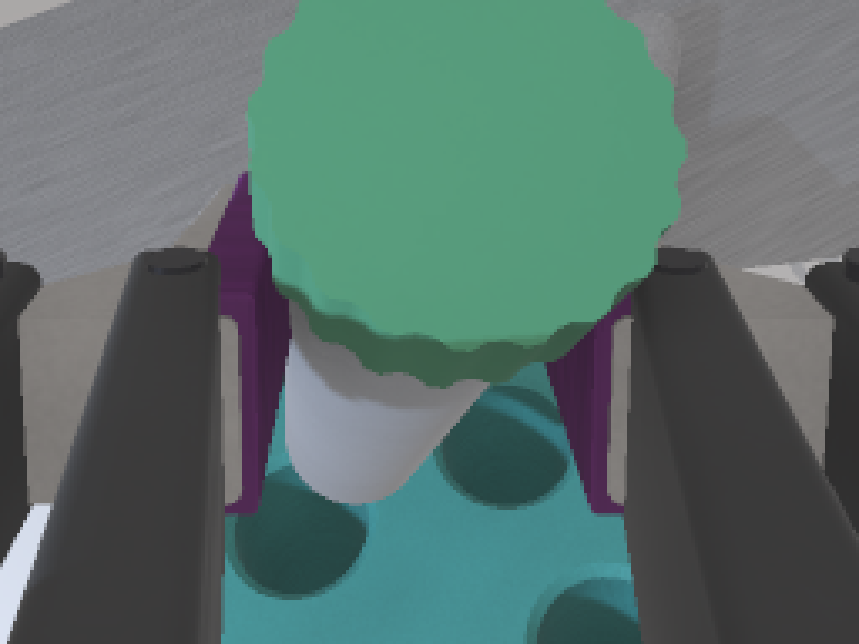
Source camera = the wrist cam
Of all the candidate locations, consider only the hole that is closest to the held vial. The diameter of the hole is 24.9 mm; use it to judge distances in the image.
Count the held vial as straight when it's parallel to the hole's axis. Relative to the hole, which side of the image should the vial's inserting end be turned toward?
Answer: Right
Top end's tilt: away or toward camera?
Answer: toward
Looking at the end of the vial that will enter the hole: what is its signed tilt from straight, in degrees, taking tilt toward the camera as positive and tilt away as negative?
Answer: -24.7°
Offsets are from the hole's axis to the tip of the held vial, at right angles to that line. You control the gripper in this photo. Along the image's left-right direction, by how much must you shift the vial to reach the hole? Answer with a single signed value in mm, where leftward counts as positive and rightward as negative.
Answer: +13.6 mm
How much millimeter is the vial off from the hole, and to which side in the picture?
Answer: 13.6 mm to the right
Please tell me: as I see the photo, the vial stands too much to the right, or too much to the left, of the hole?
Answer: Too much to the right
